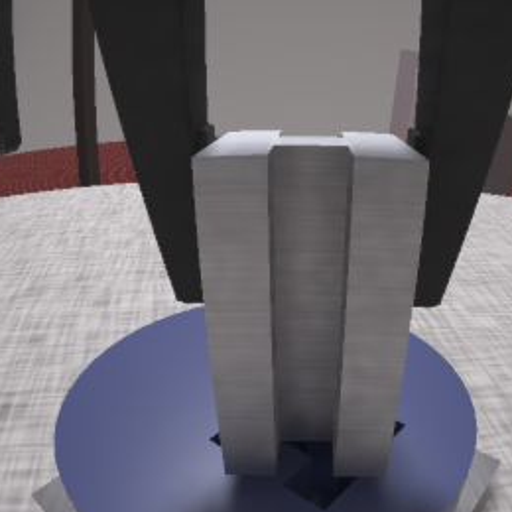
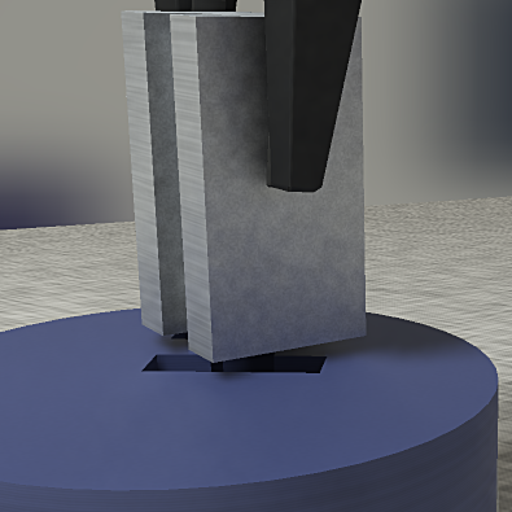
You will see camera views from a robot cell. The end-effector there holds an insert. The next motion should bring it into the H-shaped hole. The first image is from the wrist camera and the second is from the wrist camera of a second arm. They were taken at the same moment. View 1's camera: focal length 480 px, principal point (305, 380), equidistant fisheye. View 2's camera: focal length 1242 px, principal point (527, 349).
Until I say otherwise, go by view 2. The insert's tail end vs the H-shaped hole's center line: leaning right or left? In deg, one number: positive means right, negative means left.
0.0
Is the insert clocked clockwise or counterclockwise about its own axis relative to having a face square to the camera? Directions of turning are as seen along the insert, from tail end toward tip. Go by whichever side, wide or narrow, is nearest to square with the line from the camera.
counterclockwise
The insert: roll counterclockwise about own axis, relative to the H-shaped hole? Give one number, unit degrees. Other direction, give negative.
37.2
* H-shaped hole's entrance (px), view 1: (309, 432)
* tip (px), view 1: (306, 423)
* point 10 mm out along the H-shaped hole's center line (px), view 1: (310, 392)
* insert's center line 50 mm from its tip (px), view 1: (310, 150)
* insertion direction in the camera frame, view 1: [-0.01, 0.81, 0.58]
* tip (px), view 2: (253, 330)
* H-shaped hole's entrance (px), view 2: (247, 347)
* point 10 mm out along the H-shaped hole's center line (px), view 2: (244, 290)
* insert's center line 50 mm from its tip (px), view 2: (240, 23)
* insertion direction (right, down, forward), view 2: [-0.02, 0.96, 0.28]
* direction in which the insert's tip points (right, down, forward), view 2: [-0.02, 0.96, 0.28]
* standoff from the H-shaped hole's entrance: 3.1 mm
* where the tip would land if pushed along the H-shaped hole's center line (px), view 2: (253, 347)
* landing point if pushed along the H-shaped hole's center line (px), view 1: (306, 435)
